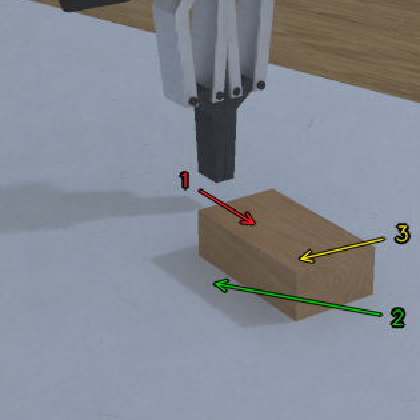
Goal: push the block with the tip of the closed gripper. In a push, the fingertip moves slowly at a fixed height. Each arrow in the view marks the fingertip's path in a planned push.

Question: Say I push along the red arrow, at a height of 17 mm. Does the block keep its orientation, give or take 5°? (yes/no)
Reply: yes
